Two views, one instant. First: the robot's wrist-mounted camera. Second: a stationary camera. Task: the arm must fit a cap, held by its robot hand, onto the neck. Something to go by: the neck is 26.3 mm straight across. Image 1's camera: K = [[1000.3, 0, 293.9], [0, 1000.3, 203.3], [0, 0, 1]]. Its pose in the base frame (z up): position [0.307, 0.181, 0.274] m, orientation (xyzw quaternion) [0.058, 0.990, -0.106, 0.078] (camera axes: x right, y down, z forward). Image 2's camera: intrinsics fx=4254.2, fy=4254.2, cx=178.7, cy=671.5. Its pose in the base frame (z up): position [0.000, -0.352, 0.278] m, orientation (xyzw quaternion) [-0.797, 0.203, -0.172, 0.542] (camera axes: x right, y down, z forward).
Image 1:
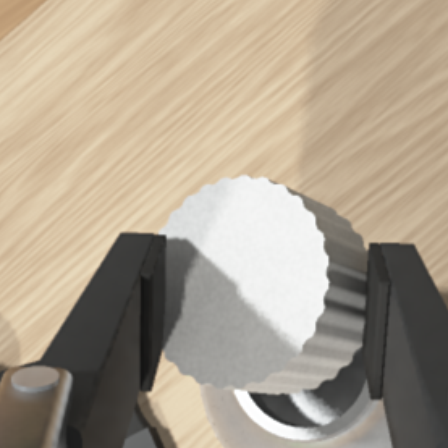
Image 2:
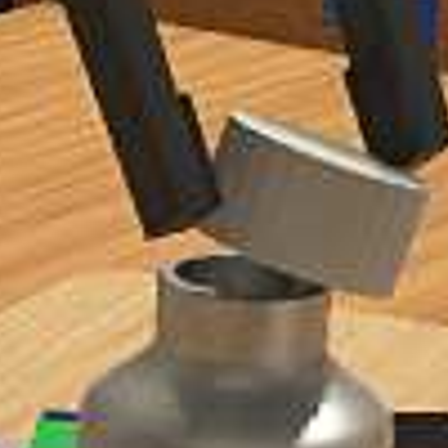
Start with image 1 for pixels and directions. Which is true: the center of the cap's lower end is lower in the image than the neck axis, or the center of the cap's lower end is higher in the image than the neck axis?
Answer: Higher
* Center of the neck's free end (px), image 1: (303, 361)
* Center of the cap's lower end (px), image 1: (286, 295)
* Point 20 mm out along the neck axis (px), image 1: (282, 355)
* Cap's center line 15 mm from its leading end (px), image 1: (239, 282)
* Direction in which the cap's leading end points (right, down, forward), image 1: [0.46, 0.21, 0.86]
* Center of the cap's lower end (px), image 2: (290, 258)
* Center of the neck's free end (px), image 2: (245, 274)
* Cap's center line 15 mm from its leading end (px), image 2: (326, 163)
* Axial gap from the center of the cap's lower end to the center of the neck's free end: 5.1 mm
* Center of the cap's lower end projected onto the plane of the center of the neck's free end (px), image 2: (288, 292)
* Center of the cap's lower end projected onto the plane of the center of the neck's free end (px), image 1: (291, 298)
